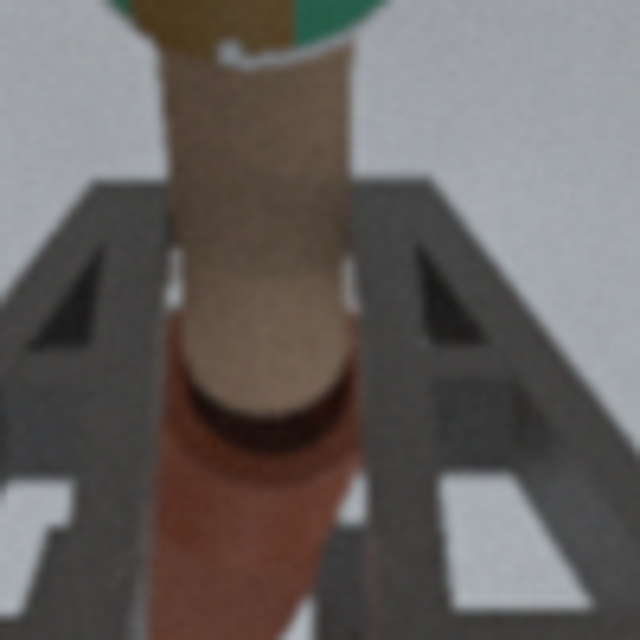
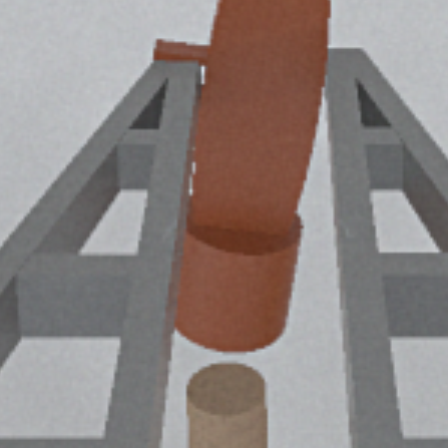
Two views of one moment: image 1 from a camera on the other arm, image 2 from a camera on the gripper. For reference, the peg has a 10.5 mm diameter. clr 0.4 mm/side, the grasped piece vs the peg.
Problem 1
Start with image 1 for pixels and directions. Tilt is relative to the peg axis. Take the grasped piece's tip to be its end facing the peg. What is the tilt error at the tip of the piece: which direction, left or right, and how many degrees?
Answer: Right, 9°

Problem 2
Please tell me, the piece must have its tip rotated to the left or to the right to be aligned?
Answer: To the left.

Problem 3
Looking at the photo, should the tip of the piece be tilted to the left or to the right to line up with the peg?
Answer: To the left.

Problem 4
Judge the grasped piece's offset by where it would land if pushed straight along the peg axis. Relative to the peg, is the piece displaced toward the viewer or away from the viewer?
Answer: Away from the viewer

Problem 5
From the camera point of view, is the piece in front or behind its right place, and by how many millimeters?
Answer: Behind, 1.7 mm
